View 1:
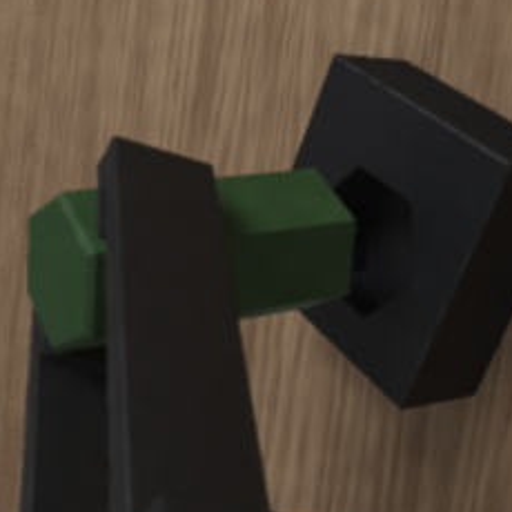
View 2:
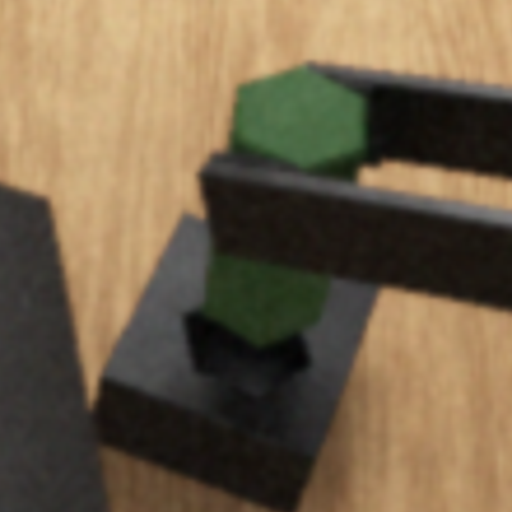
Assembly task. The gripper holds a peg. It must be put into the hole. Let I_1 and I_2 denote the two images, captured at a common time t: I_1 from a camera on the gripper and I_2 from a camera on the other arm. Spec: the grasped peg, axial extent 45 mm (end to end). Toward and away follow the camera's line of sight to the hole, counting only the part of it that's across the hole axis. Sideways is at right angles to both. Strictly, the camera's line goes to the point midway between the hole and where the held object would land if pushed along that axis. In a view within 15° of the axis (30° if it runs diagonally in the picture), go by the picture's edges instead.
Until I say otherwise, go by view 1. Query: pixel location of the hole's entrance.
(360, 241)
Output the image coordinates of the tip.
(312, 238)
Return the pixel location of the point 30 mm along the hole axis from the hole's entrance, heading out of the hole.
(215, 249)
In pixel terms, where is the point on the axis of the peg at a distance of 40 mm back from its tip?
(84, 269)
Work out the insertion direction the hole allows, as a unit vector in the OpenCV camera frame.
[0.83, 0.03, 0.55]
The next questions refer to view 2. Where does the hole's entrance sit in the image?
(247, 340)
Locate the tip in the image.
(261, 294)
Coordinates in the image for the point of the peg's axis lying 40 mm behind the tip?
(297, 135)
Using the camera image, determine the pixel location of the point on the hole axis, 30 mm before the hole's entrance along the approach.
(281, 221)
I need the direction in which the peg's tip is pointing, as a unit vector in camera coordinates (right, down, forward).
[0.03, 0.66, 0.75]
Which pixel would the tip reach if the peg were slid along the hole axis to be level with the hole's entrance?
(249, 336)
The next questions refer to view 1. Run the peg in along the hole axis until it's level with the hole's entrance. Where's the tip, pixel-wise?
(363, 236)
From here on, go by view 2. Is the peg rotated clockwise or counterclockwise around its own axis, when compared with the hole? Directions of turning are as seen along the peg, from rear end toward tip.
clockwise
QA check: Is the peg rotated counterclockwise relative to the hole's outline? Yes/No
No
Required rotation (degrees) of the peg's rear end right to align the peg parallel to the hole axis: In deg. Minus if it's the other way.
2
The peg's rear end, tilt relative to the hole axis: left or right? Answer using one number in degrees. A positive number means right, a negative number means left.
-2
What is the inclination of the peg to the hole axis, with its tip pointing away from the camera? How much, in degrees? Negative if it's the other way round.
5
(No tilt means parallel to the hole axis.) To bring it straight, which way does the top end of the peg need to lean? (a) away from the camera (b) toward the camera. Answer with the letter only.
a
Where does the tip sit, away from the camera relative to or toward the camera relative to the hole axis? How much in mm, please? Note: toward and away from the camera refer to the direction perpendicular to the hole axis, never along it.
away, 1.0 mm
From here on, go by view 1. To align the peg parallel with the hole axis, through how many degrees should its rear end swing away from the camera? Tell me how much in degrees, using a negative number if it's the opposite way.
-4
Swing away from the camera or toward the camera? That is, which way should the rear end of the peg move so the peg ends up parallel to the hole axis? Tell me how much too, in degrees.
toward, 4 degrees
